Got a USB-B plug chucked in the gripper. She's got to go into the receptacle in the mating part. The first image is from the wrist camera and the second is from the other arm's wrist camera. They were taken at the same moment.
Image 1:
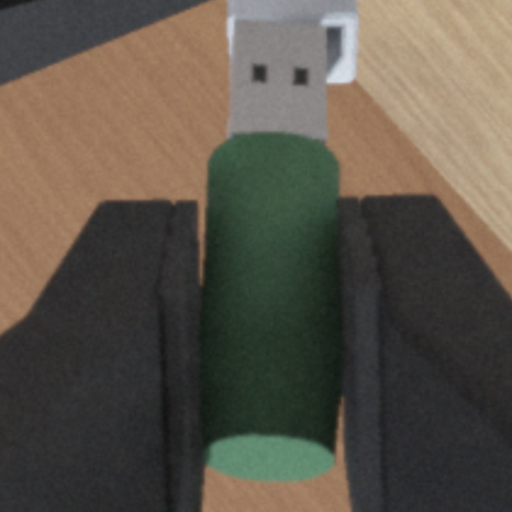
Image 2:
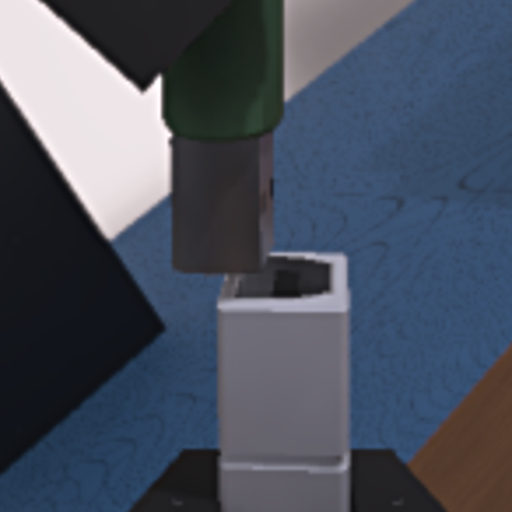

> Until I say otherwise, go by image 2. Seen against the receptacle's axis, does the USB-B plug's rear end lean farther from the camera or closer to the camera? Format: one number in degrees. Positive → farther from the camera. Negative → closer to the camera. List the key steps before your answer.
Tip at [227, 255]
20 mm back along its center line: [222, 31]
If it were straight, that would be at [224, 29]
The difference has a component of 1.6 px closer to the camera
At about 1.89 px/mm, that's 1.6 / 1.89 = 0.8 mm
Its rear end leans asin(0.8 / 20) = 2° that way, so its tip points farther from the camera
So: -2
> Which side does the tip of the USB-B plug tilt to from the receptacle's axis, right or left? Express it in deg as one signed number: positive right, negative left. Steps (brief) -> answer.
Tip at [227, 255]
20 mm back along its center line: [222, 31]
If it were straight, that would be at [224, 29]
The difference has a component of 1.1 px left
At about 11.84 px/mm, that's 1.1 / 11.84 = 0.1 mm
Its rear end leans asin(0.1 / 20) = 0° that way
So: 0
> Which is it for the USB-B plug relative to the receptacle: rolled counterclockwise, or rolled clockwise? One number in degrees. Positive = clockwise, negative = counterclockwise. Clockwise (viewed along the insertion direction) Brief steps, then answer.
Across its tip, its midline runs from [186, 252] to [267, 259]
Matched to the receptacle, that would run from [185, 255] to [268, 256]
So it's rolled about 7° clockwise
So: 7
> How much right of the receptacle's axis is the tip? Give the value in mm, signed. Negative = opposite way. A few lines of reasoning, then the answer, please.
Tip at [227, 255], receptacle at [285, 277]
Gap along the axis ≈ 2.5 mm
Pushed straight in, it lands at [227, 283]
Its miss has a component of 58.5 px left
Scale that way ≈ 11.34 px/mm
Offset = 58.5 / 11.34 = 5.2 mm
So: -5.2
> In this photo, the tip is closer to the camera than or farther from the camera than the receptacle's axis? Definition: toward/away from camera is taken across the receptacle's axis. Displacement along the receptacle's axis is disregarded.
closer
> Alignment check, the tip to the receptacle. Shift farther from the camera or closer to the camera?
farther
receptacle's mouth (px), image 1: [293, 52]
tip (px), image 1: [275, 44]
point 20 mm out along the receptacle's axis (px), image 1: [301, 248]
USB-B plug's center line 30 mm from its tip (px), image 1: [270, 363]
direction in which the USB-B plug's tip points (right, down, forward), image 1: [0.05, -0.78, 0.63]
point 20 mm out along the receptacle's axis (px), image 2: [284, 55]
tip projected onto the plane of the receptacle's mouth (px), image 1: [275, 21]
